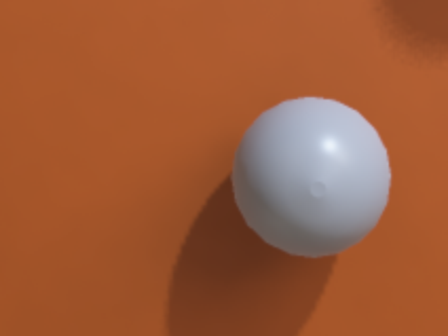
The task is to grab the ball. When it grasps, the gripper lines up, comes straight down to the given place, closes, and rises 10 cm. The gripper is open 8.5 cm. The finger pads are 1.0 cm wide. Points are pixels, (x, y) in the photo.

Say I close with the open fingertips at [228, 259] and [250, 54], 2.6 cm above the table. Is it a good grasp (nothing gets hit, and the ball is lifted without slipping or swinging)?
No.
